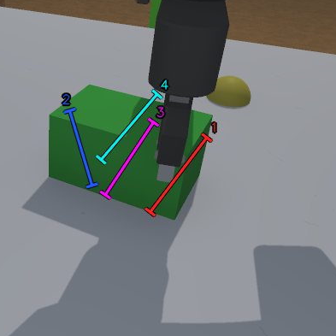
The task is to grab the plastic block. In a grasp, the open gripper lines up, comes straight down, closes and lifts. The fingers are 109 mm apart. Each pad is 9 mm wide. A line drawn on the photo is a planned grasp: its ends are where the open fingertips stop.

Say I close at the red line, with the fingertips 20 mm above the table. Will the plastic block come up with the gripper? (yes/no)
yes
